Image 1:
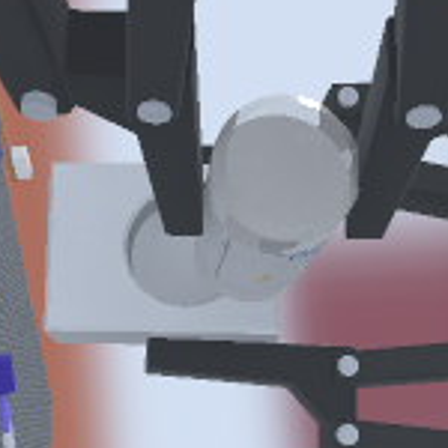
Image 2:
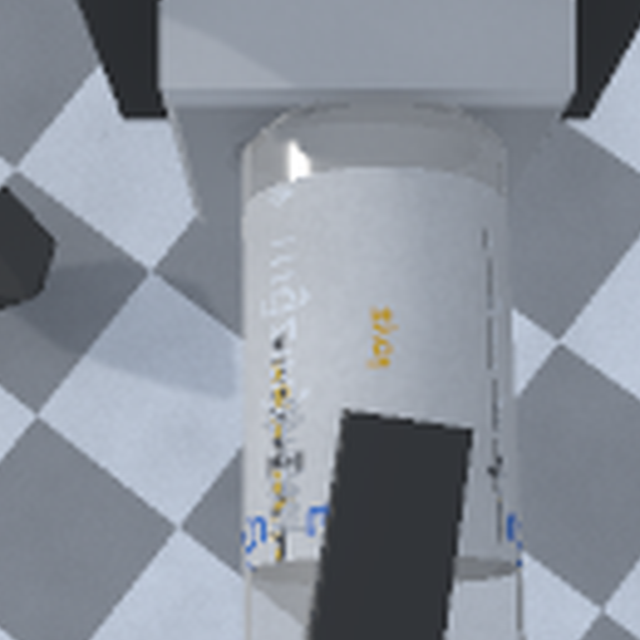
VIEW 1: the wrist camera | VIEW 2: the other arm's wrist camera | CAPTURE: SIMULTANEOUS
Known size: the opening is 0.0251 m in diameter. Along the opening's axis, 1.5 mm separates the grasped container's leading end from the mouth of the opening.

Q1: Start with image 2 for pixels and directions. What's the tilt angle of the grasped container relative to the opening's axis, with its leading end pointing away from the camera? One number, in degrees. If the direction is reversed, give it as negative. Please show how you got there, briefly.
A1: If it were straight, the grasped container would be seen about 74° from end-on
It's seen about 67° from end-on
Its back end leans 74 - 67 = 7° toward the camera, so its leading end points away from the camera
Answer: 7
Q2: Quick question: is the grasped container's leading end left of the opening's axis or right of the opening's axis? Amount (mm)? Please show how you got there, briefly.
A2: Leading end at (372, 138), opening at (356, 161)
Gap along the axis ≈ 1.5 mm
Pushed straight in, it lands at (372, 122)
Its miss has a component of 16.0 px right
Scale that way ≈ 10.38 px/mm
Offset = 16.0 / 10.38 = 1.5 mm
Answer: 1.5 mm right
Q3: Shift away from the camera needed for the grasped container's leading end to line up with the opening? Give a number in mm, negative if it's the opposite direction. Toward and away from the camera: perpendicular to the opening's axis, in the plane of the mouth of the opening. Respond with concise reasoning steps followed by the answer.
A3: Image 2: leading end at (372, 138), opening at (356, 161)
Image 1: leading end at (249, 248), opening at (186, 244)
Let g be the gap along the axis, d the offset away from image 2's camera, and s the offset to the right in image 2
s ≈ 1.5 mm
In image 2 it looks -2.0 mm out along the axis: 0.96 g + 0.26 d = -2.0
In image 1 it looks 12.7 mm across the axis (right is positive): -0.99 d - 0.17 s = 12.7
Solving: g = 1.5 mm, d = -13.1 mm
Answer: 13.1
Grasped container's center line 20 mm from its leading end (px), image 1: (262, 219)
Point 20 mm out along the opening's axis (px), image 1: (180, 214)
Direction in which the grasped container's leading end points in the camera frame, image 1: [-0.11, 0.12, 0.99]
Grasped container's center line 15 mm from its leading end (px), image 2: (376, 295)
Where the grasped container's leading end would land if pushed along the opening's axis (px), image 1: (249, 250)
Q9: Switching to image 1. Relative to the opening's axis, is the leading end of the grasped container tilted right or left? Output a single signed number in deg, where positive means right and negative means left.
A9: -6
